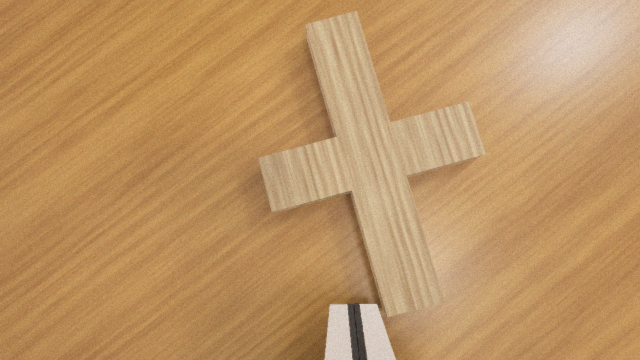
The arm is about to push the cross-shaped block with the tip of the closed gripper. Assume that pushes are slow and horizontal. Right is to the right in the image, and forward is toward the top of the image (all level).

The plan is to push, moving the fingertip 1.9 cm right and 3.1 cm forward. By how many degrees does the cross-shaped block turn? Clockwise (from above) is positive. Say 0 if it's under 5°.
-22
